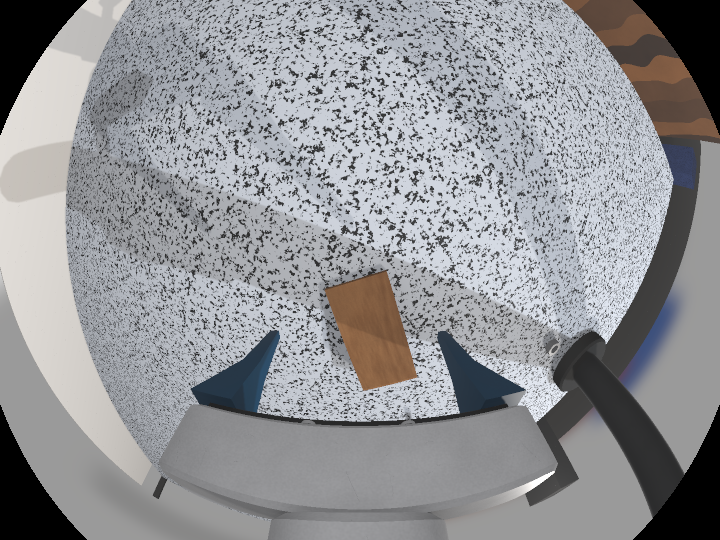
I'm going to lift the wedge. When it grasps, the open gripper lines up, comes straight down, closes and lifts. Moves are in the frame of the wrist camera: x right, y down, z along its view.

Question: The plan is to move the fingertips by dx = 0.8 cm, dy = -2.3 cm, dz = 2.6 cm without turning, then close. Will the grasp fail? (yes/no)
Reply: yes

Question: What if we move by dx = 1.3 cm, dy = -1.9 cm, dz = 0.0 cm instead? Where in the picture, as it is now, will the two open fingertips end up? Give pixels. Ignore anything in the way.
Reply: [299, 304] and [459, 303]

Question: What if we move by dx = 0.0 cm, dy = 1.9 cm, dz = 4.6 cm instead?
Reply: [299, 341] and [418, 341]

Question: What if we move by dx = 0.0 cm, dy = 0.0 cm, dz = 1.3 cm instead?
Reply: [285, 328] and [431, 329]

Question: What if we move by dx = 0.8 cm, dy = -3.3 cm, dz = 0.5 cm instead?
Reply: [291, 279] and [448, 279]
